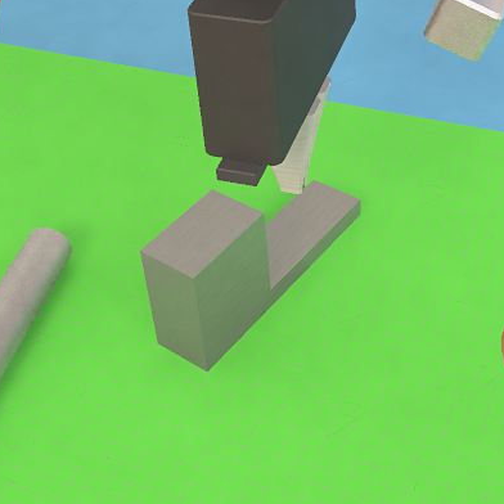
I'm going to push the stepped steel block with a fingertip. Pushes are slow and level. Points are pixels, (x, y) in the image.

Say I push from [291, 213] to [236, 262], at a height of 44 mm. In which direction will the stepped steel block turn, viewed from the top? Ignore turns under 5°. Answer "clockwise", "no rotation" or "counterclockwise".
clockwise
